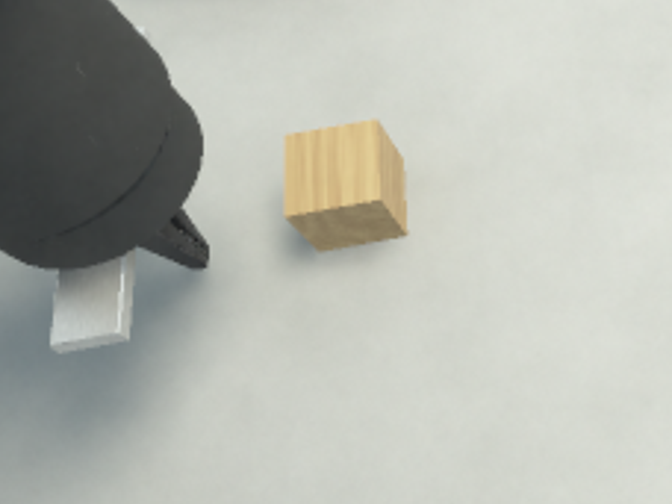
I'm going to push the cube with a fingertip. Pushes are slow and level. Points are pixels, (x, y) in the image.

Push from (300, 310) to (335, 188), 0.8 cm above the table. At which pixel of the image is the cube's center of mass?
(347, 186)

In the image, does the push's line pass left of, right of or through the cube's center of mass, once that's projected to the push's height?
Left of it

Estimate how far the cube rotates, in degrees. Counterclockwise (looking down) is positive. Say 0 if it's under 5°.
-39
